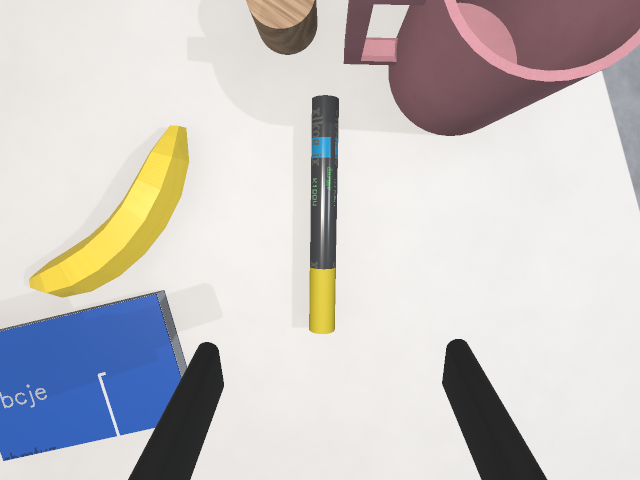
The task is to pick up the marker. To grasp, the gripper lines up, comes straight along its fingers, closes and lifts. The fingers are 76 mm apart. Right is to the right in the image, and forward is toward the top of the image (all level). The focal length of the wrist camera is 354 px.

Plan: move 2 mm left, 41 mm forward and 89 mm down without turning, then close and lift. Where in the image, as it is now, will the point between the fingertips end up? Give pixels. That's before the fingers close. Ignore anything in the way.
(326, 227)

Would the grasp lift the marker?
No

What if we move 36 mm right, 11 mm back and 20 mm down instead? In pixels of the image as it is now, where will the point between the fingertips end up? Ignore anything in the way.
(421, 367)

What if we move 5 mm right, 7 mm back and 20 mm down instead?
(344, 357)

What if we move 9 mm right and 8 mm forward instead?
(358, 342)

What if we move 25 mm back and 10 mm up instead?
(331, 451)
